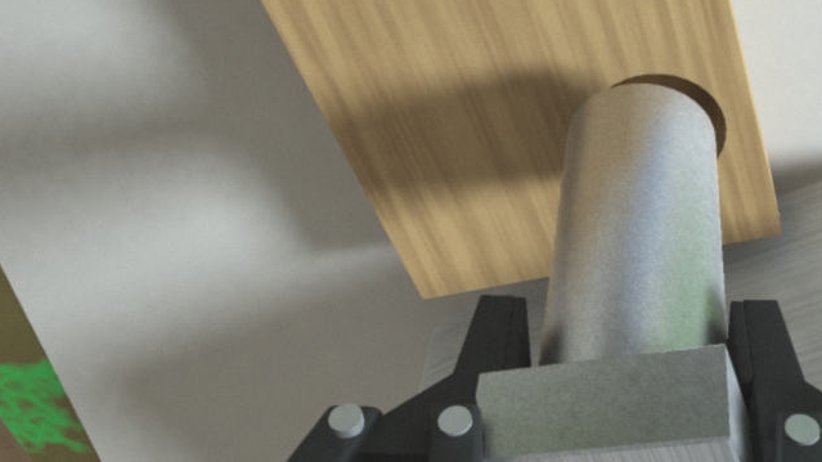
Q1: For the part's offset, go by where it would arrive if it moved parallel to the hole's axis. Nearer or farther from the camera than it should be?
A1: nearer

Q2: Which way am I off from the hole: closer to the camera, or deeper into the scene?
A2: Closer to the camera.

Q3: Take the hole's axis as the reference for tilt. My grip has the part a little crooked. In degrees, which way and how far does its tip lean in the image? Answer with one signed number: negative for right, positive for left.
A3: -2°

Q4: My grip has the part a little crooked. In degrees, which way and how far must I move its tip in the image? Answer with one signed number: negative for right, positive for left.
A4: 2°

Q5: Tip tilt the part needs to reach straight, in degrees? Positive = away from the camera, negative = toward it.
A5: +5°

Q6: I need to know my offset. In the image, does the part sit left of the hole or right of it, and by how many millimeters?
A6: Left of it, 3.0 mm

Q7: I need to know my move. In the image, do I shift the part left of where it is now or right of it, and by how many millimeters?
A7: Right of it, 3.0 mm

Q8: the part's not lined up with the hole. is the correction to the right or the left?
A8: to the right
